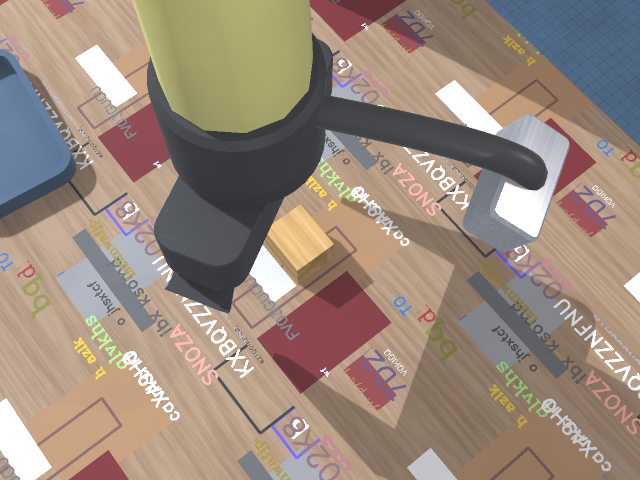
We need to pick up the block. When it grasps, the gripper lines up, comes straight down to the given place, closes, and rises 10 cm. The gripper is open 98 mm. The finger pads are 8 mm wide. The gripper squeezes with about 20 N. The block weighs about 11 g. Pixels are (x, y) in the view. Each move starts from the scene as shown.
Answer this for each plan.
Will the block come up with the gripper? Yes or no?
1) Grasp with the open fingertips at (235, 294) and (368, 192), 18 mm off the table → Yes
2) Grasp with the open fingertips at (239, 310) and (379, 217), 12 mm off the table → Yes
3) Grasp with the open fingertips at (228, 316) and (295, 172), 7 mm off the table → No
